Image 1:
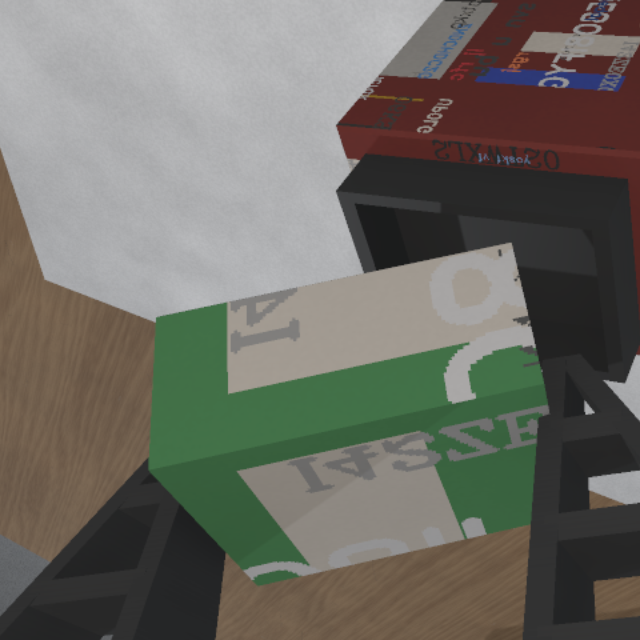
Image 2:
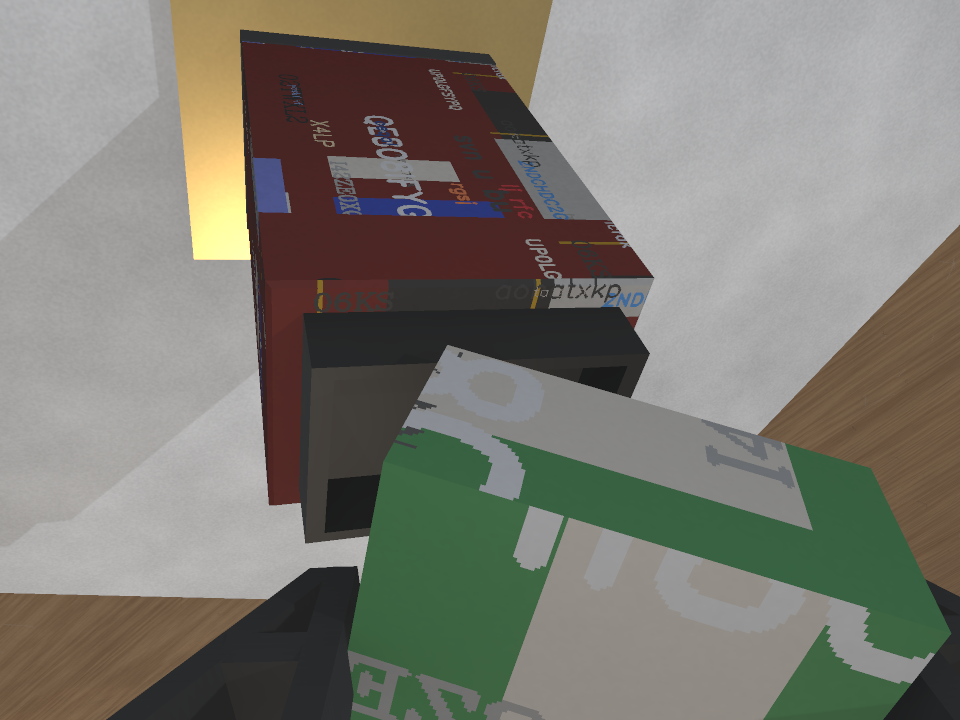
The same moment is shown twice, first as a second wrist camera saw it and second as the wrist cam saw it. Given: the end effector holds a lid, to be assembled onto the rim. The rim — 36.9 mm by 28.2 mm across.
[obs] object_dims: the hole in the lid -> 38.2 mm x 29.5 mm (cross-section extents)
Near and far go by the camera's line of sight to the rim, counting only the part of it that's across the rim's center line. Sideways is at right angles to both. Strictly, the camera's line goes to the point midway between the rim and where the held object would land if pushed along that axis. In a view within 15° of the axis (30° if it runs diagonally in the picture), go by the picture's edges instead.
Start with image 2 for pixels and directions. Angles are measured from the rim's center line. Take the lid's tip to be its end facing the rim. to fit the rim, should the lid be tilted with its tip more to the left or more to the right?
left

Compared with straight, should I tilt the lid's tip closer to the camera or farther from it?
Closer to the camera.

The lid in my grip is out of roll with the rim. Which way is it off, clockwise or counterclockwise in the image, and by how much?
Clockwise, by 2.6°.

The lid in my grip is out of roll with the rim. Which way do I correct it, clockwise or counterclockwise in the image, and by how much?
Counterclockwise, by 2.6°.

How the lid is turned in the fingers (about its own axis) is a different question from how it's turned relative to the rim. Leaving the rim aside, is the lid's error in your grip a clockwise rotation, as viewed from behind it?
Yes

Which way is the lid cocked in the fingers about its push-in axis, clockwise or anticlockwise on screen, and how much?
clockwise, 13.7°

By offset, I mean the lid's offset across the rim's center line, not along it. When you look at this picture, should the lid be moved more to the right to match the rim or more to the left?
left

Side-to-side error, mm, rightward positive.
10.4 mm

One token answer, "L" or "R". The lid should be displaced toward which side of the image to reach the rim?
L

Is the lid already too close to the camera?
No
